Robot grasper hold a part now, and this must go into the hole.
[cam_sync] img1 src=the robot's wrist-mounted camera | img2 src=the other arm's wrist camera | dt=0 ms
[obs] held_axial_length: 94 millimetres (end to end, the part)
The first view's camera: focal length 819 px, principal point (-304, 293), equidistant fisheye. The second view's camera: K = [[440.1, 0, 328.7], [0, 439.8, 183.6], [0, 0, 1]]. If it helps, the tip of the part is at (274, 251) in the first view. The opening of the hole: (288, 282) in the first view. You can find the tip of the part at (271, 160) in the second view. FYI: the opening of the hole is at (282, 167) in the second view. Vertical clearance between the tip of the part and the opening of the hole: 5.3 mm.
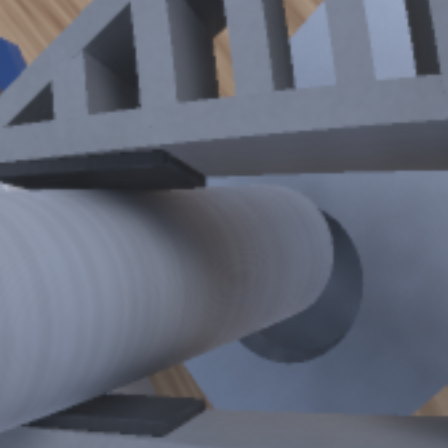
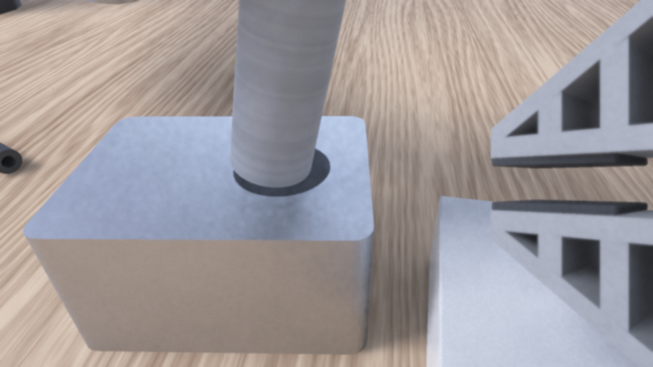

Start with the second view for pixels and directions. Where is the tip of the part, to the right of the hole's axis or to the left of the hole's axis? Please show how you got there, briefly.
Leading end at (271, 160), hole at (282, 167)
Gap along the axis ≈ 5.3 mm
Pushed straight in, it lands at (273, 177)
Its miss has a component of 10.0 px to the left
Scale that way ≈ 3.86 px/mm
Offset = 10.0 / 3.86 = 2.6 mm
Answer: Left

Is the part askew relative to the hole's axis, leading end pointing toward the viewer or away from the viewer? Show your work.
If it were straight, the part would be seen about 58° from end-on
It's seen about 52° from end-on
Its rear end leans 58 - 52 = 6° toward the viewer, so its leading end points away from the viewer
Answer: Away

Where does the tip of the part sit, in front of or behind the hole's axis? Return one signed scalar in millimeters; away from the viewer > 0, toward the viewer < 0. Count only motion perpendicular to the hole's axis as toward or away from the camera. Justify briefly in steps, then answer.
Leading end at (271, 160), hole at (282, 167)
Gap along the axis ≈ 5.3 mm
Pushed straight in, it lands at (273, 177)
Its miss has a component of 9.4 px toward the viewer
Scale that way ≈ 2.13 px/mm
Offset = 9.4 / 2.13 = 4.4 mm
Answer: -4.4

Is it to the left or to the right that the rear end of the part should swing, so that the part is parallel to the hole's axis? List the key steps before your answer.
Leading end at (271, 160)
30 mm back along its center line: (286, 46)
If it were straight, that would be at (258, 40)
The difference has a component of 27.6 px to the right
At about 4.83 px/mm, that's 27.6 / 4.83 = 5.7 mm
Its rear end leans asin(5.7 / 30) = 11° that way, so its leading end points to the left
Answer: Left
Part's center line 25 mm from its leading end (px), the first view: (215, 264)
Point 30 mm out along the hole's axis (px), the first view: (263, 287)
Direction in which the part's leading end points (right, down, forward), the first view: [0.86, -0.11, 0.50]
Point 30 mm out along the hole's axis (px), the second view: (271, 56)
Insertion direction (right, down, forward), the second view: [0.02, 0.81, 0.58]
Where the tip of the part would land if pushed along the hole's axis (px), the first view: (278, 252)

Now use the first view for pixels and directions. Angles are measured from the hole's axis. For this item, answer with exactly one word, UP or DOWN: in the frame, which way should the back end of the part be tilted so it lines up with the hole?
UP
